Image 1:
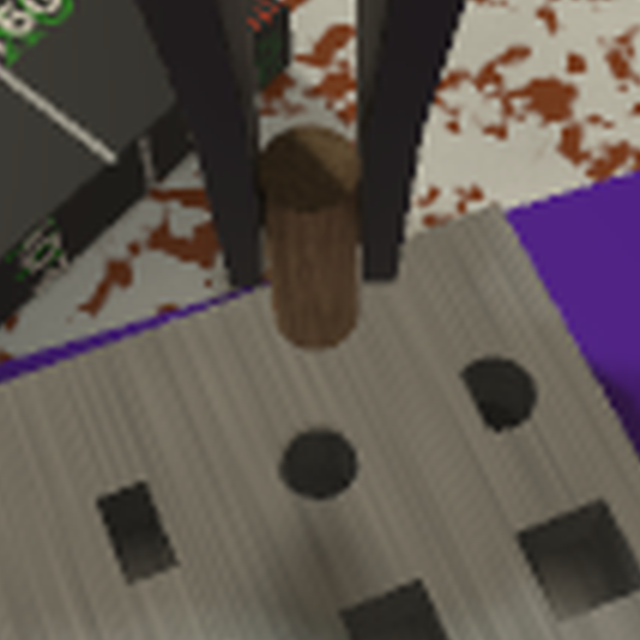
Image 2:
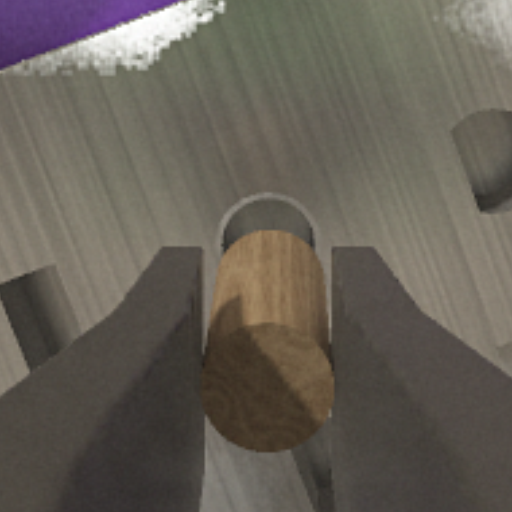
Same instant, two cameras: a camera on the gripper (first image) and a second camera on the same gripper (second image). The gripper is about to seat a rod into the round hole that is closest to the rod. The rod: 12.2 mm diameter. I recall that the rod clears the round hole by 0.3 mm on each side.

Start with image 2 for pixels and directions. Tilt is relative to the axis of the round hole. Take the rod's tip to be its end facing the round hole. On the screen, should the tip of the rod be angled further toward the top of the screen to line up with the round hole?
No
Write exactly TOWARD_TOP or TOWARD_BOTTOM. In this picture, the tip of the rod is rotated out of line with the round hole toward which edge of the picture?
TOWARD_TOP
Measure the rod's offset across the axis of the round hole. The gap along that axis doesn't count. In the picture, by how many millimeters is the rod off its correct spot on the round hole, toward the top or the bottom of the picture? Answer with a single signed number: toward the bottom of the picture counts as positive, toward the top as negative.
-3.1 mm
